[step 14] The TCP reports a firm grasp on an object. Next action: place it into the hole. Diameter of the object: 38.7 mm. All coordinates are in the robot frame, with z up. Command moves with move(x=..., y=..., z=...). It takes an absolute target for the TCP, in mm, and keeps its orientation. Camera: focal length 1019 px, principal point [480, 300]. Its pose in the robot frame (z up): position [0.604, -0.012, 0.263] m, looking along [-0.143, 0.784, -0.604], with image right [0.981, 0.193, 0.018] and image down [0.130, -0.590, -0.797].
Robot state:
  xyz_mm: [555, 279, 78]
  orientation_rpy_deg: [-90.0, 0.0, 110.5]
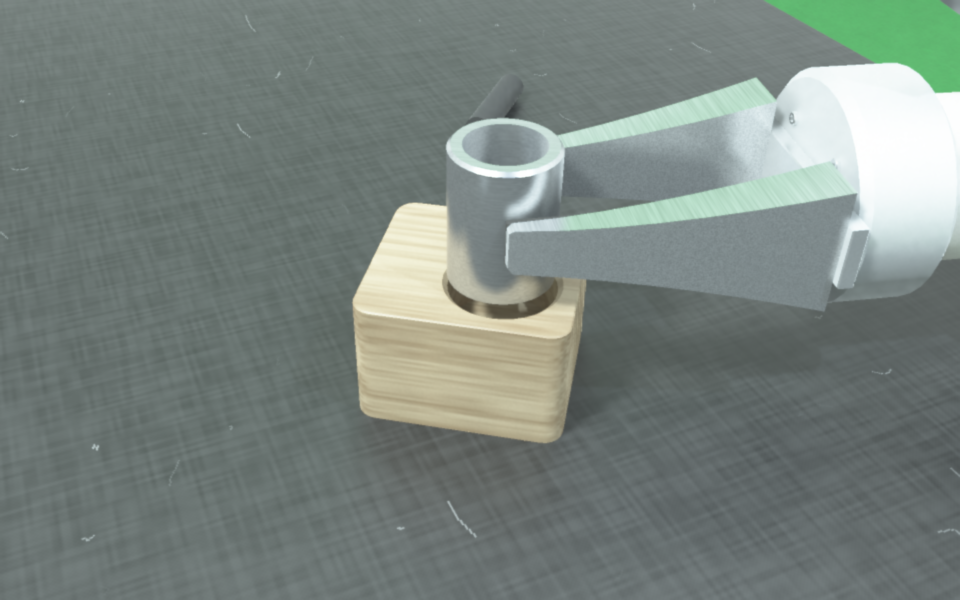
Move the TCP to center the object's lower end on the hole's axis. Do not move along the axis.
move(x=556, y=277, z=78)
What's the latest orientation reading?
[-90.0, 0.0, 110.5]
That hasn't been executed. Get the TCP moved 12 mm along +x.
move(x=567, y=279, z=78)
